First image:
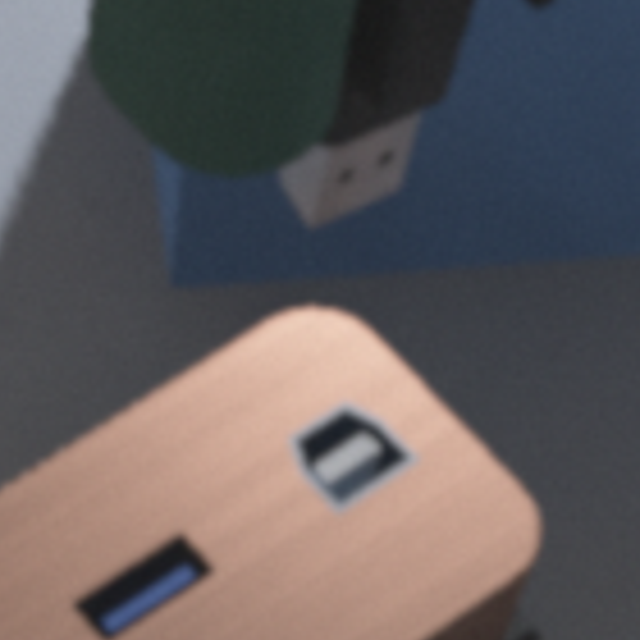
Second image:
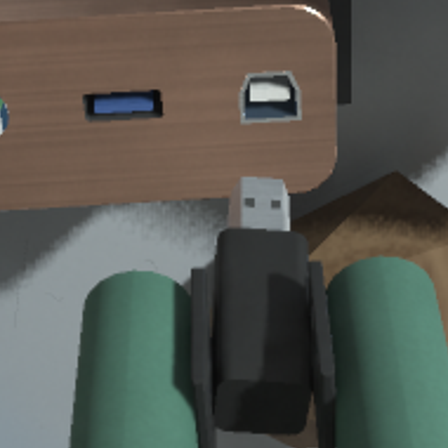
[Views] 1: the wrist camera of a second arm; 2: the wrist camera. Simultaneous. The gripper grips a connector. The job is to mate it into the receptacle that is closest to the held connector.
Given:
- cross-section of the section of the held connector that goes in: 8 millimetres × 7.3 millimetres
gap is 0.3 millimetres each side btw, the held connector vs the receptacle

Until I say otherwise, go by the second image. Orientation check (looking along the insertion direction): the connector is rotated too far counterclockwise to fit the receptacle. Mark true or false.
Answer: False

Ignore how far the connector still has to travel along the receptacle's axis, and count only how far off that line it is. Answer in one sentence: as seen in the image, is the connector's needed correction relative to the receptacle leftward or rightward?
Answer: Its needed correction is rightward.

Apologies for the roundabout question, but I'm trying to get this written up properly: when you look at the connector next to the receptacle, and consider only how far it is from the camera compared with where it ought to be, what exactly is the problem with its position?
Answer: It's too close to the camera

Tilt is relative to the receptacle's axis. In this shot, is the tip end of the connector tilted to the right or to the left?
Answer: It's tilted to the right.

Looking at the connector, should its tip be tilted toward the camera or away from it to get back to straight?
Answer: away
